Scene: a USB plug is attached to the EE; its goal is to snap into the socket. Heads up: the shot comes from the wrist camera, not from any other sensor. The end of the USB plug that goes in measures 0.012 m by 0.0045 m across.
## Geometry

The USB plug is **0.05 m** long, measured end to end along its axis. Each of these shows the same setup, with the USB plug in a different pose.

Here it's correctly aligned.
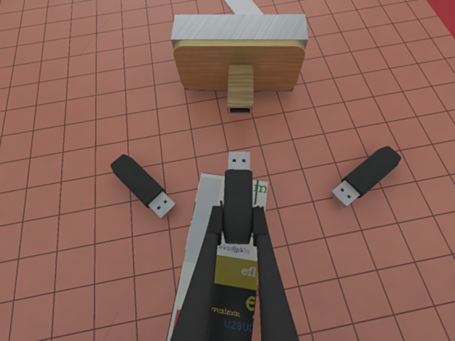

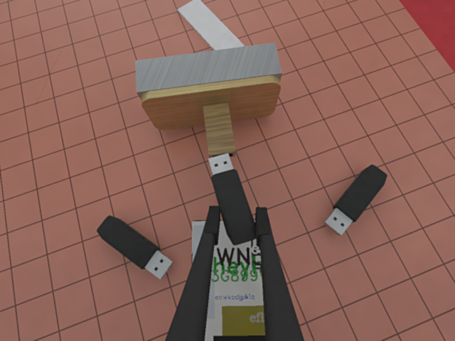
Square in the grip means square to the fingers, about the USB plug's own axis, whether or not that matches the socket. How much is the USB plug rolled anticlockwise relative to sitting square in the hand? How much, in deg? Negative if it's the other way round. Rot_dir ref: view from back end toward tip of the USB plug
+2

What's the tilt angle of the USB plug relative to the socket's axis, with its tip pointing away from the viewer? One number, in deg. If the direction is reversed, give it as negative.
+10

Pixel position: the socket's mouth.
(222, 155)

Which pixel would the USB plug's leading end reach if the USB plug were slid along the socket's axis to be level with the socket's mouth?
(218, 155)

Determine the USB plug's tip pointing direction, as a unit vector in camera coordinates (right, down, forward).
[-0.27, -0.85, 0.45]
